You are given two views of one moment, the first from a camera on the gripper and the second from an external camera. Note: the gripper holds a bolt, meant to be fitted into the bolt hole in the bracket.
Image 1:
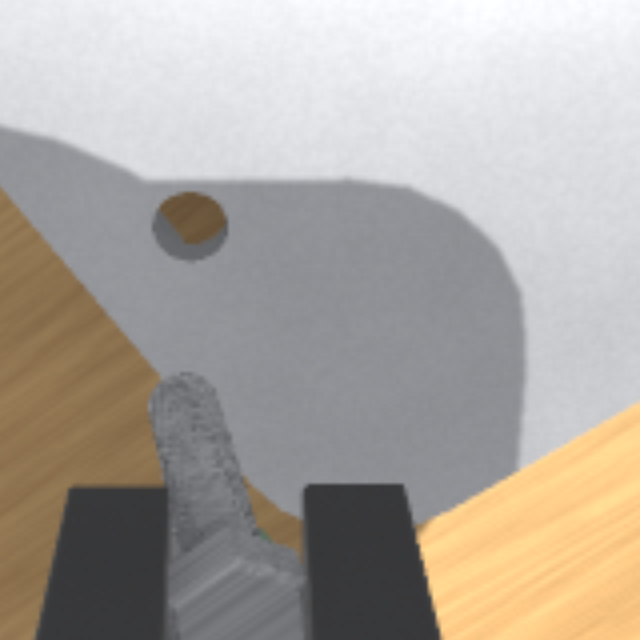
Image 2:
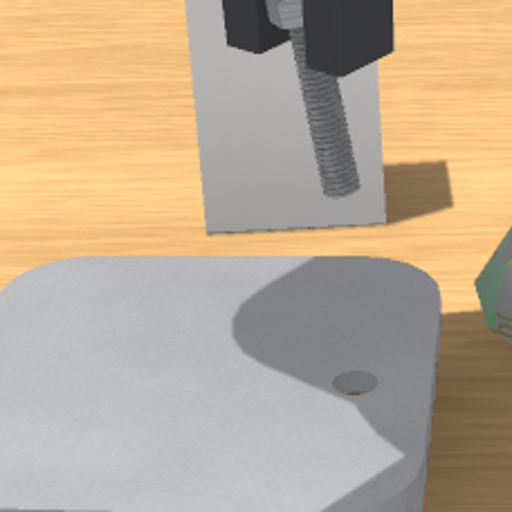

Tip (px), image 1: (183, 403)
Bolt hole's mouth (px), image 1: (190, 227)
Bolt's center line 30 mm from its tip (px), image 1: (234, 603)
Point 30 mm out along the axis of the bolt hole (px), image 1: (184, 378)
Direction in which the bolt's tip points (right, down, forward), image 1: [-0.14, -0.47, 0.87]
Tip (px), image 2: (342, 190)
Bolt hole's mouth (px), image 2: (355, 382)
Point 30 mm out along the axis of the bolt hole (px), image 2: (344, 215)
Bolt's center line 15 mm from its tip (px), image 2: (323, 101)
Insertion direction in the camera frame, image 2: [0.07, 0.93, 0.36]
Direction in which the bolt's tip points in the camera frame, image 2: [0.21, 0.93, 0.30]
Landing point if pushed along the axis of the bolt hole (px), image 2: (354, 383)
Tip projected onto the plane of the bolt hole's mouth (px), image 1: (190, 225)
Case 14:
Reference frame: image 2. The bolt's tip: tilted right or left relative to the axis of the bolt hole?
Right
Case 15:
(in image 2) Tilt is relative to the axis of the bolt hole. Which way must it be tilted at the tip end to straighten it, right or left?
left
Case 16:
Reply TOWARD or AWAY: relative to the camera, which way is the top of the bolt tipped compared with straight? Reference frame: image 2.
AWAY
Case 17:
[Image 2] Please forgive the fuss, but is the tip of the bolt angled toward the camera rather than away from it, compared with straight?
Yes
